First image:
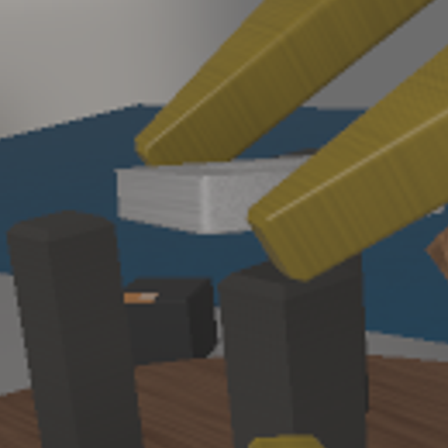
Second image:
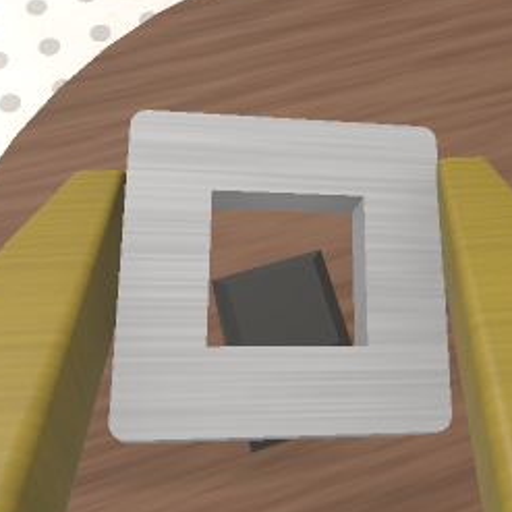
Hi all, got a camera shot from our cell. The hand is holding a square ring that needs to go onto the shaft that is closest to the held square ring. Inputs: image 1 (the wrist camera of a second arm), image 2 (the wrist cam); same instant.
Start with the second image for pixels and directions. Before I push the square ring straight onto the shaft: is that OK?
No. Tilt the square ring's top 6° left and 5° away from the camera, pivoting on its bottom. Turn it 16° counterclockwise, as seen from its top. Shift the square ring 1.4 mm toward the camera. Then guide it straight on.
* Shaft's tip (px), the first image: [286, 268]
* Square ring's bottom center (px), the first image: [273, 215]
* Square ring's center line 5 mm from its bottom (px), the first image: [272, 177]
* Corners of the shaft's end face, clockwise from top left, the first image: [231, 272], [289, 254], [342, 265], [283, 284]
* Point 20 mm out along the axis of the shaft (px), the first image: [275, 121]
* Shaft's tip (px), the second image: [282, 313]
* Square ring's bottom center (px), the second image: [281, 281]
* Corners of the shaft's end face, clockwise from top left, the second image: [226, 284], [313, 259], [339, 342], [250, 370]
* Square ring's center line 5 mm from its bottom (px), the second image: [287, 271]
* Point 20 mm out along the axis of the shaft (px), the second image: [285, 257]
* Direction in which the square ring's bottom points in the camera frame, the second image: [-0.24, 0.34, 0.91]
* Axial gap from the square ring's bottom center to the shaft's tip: 7.8 mm
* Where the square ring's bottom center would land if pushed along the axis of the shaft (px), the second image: [280, 301]
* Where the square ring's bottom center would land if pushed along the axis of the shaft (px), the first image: [277, 271]
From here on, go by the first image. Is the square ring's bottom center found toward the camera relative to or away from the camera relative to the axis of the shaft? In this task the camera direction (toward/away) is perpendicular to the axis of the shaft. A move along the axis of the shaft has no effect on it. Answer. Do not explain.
Toward
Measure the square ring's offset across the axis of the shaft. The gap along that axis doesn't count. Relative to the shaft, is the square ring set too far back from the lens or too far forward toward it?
Too far forward toward the lens, 0.8 mm.
